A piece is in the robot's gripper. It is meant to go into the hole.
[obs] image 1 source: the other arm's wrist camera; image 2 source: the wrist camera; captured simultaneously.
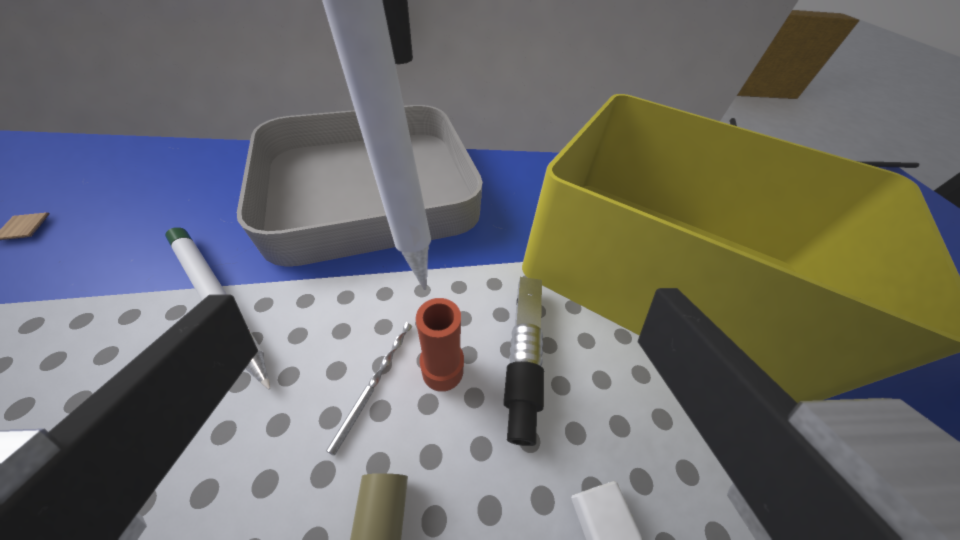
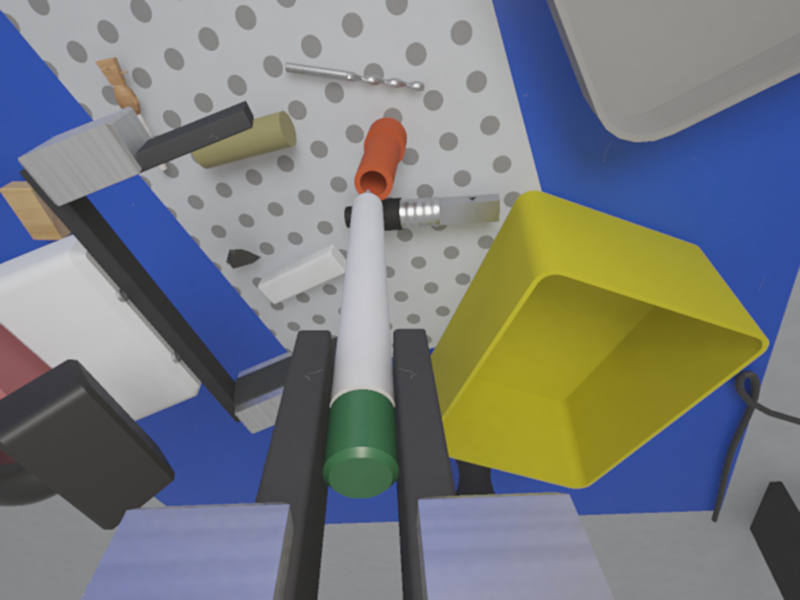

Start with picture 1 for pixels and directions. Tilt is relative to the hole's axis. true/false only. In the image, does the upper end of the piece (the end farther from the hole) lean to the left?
true

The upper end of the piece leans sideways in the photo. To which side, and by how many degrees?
Left, 5°

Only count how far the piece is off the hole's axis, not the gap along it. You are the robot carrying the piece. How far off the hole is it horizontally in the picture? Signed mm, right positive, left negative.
-3.9 mm

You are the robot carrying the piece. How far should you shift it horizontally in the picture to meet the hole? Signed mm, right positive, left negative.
+3.9 mm

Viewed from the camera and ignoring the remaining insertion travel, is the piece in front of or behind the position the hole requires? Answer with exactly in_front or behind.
behind

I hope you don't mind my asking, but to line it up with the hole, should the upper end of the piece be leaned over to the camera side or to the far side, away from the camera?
Camera side

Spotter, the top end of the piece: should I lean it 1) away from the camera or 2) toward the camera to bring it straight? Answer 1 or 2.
2
